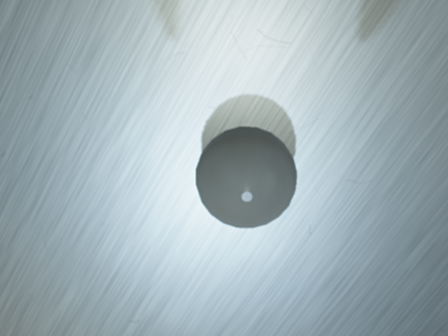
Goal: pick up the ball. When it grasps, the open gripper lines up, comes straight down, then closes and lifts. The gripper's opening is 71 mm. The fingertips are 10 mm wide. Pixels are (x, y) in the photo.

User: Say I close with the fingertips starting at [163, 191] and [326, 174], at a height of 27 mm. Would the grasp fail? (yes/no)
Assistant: no
